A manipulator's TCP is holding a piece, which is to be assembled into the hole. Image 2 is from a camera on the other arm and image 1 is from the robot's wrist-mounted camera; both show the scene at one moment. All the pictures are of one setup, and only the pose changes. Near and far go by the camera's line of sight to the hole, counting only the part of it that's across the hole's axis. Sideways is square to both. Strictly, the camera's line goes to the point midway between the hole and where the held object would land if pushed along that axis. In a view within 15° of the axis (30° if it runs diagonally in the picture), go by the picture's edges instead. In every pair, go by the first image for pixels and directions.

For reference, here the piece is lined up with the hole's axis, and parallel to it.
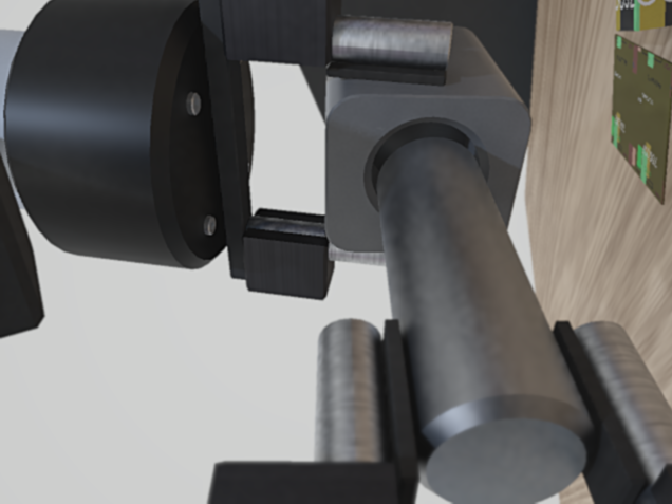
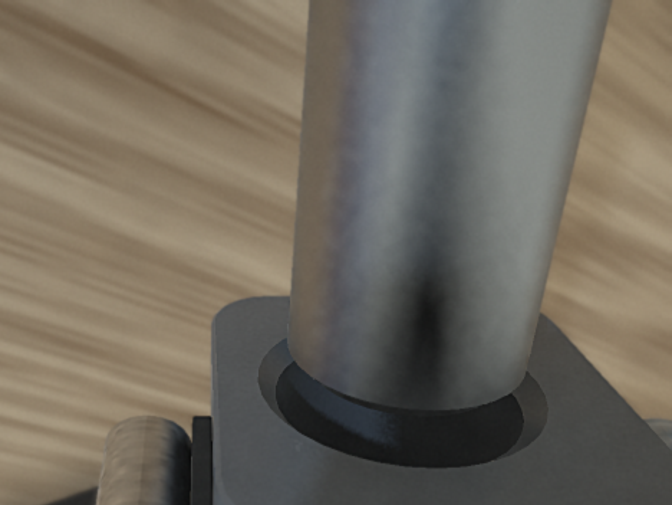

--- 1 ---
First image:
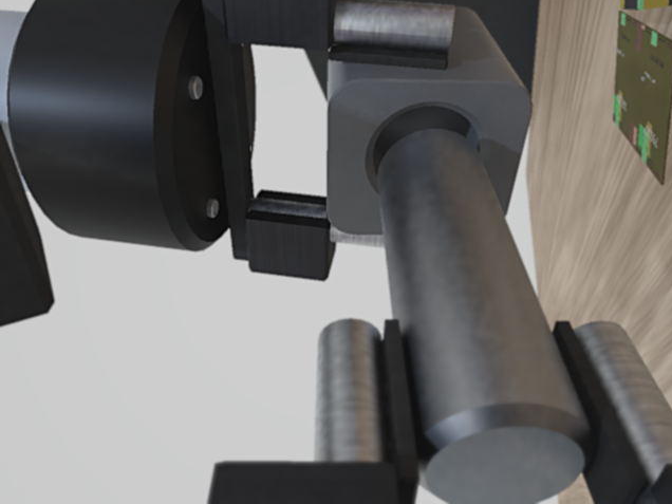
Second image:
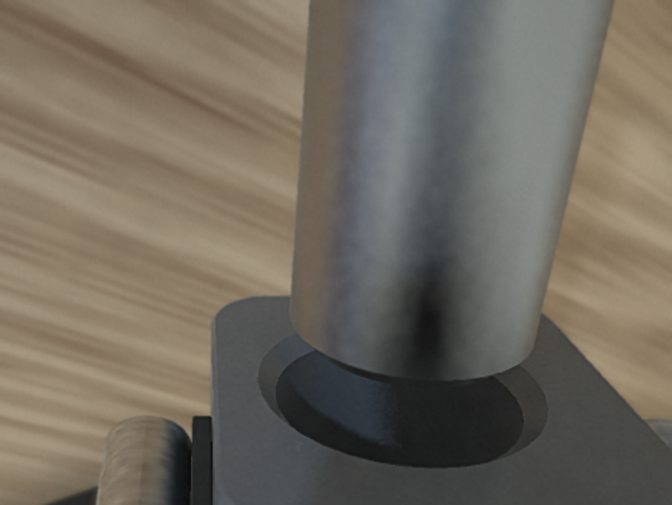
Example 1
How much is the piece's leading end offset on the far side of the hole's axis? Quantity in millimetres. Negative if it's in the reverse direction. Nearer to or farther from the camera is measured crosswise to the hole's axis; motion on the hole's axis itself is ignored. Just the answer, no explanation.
-0.1

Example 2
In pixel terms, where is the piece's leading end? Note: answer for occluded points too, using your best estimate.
[428, 172]

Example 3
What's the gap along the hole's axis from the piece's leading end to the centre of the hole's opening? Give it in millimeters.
5.7 mm

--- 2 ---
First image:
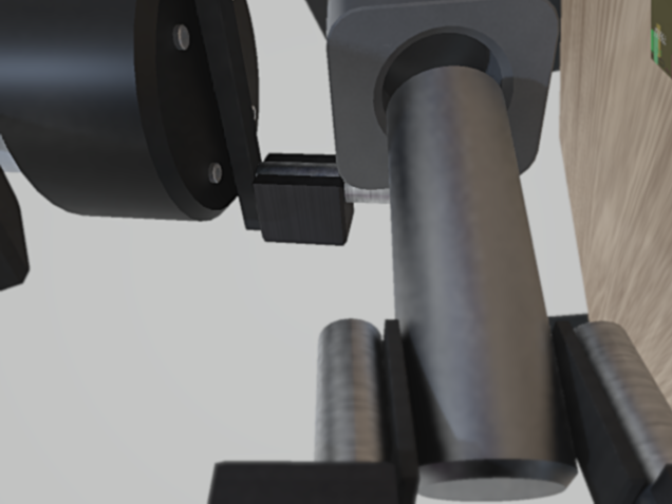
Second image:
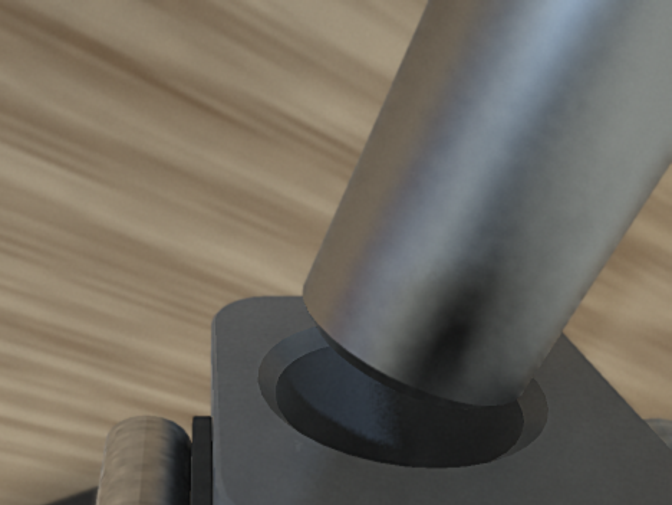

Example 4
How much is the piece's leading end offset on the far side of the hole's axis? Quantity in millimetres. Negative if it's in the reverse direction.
-0.2

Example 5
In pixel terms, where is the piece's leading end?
[443, 106]

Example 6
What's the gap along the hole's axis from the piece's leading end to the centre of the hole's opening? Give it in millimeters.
4.6 mm
